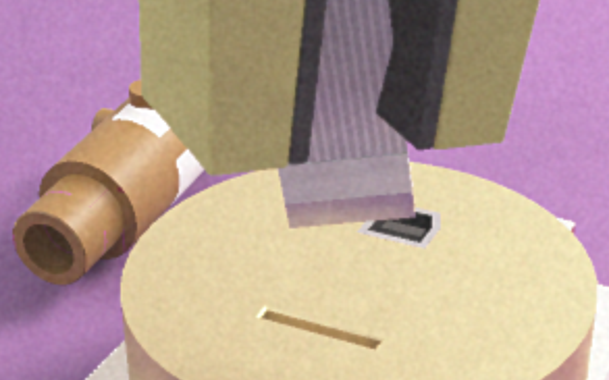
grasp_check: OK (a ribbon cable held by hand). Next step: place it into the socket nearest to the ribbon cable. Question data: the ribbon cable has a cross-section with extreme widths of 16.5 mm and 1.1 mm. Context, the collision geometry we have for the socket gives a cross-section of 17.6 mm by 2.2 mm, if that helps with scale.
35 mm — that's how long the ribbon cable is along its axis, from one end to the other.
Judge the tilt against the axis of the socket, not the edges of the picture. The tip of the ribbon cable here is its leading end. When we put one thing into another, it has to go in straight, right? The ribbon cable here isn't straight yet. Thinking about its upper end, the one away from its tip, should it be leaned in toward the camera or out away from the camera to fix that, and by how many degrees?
Out away from the camera, 5 degrees.
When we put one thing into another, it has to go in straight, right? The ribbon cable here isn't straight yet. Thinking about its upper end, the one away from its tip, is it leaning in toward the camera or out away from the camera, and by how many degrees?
In toward the camera, 5 degrees.
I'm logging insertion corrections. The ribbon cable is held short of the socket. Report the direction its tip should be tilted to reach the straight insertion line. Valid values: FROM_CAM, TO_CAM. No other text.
TO_CAM
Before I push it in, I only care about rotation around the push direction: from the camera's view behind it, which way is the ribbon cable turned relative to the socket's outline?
Counterclockwise
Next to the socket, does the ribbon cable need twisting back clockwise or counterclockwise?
clockwise
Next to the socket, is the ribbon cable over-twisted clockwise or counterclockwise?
counterclockwise
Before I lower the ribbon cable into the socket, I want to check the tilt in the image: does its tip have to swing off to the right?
No
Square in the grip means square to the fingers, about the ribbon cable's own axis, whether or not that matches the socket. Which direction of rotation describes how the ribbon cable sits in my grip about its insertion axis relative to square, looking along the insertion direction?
Clockwise
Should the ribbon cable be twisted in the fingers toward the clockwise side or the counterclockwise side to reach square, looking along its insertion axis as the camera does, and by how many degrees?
the counterclockwise side, 28 degrees
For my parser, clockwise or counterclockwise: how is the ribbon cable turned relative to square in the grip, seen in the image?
clockwise
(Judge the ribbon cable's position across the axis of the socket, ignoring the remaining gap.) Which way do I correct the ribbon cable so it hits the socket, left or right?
left
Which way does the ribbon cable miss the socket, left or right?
right
